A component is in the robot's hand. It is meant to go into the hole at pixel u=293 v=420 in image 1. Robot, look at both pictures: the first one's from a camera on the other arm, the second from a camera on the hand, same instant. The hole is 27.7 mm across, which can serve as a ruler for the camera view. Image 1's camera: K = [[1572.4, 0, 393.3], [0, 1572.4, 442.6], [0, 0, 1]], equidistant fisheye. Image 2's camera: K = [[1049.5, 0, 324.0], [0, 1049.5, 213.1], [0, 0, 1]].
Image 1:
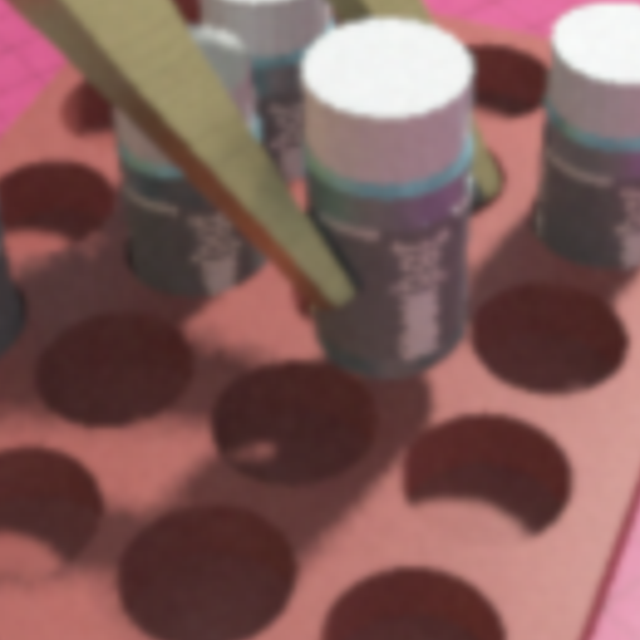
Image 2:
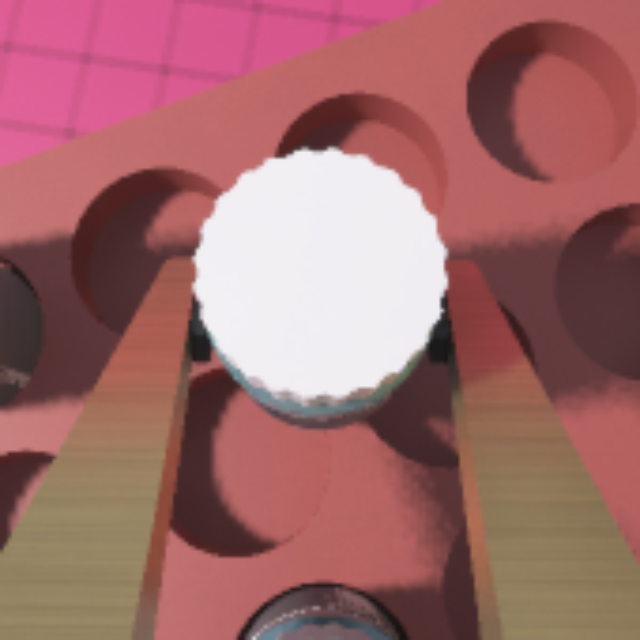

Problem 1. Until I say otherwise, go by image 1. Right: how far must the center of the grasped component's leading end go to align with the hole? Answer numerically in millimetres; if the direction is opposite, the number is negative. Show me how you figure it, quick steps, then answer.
Leading end at [388, 331], hole at [293, 420]
Gap along the axis ≈ 9.3 mm
Pushed straight in, it lands at [388, 370]
Its miss has a component of 96.8 px right
Scale that way ≈ 6.05 px/mm
Offset = 96.8 / 6.05 = 16.0 mm
Final answer: -16.0
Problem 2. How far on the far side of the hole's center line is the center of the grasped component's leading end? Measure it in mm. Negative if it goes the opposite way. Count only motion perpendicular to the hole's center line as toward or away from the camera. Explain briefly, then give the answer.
Leading end at [388, 331], hole at [293, 420]
Gap along the axis ≈ 9.3 mm
Pushed straight in, it lands at [388, 370]
Its miss has a component of 46.8 px away from the camera
Scale that way ≈ 4.46 px/mm
Offset = 46.8 / 4.46 = 10.5 mm
Final answer: +10.5
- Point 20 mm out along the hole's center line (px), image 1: [287, 334]
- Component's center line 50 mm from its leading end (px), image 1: [387, 83]
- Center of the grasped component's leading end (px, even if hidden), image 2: [320, 341]
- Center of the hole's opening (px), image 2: [445, 373]
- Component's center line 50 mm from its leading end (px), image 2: [320, 275]
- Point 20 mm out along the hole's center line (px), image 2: [463, 358]
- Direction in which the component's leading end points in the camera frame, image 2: [-0.01, 0.25, 0.97]
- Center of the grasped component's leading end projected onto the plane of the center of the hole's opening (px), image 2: [319, 349]
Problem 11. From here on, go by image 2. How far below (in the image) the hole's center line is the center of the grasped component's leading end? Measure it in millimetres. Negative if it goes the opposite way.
-3.5
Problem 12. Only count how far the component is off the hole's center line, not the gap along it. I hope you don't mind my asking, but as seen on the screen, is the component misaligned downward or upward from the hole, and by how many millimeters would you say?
Upward, 3.5 mm
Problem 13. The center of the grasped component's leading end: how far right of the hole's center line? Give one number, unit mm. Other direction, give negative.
-18.8
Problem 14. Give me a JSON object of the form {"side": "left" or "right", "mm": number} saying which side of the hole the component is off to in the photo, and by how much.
{"side": "left", "mm": 18.8}
